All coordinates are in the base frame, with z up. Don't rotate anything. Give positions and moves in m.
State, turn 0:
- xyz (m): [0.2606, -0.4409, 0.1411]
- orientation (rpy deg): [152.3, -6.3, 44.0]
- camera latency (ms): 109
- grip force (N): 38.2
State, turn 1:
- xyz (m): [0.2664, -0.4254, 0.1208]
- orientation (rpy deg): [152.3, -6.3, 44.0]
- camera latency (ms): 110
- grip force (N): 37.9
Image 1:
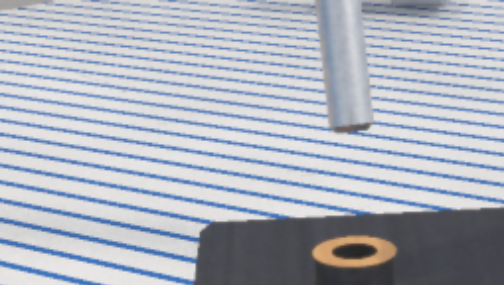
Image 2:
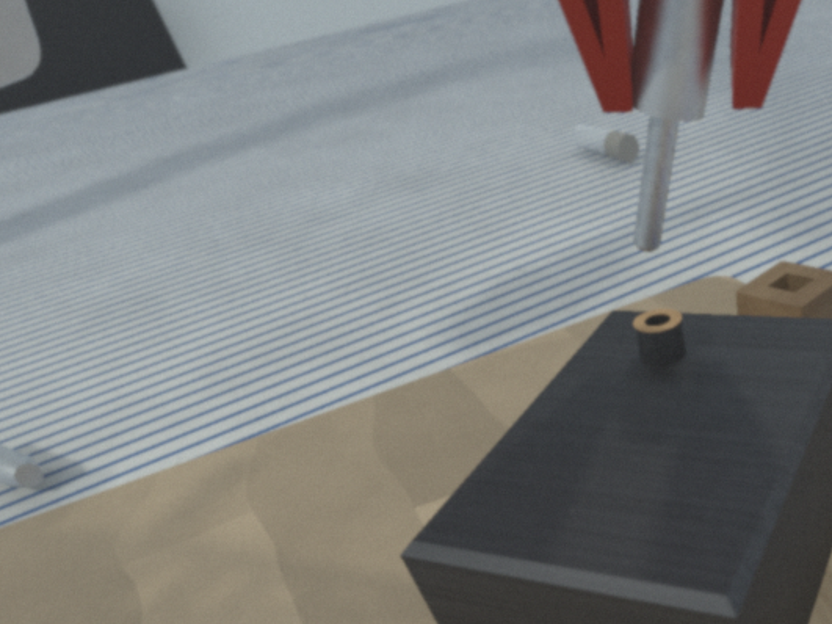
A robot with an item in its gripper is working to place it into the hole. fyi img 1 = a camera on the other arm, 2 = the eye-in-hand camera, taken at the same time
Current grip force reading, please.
37.9 N
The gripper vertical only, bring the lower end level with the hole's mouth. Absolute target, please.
[0.2664, -0.4254, 0.1096]
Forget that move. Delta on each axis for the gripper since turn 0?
[0.0058, 0.0155, -0.0203]
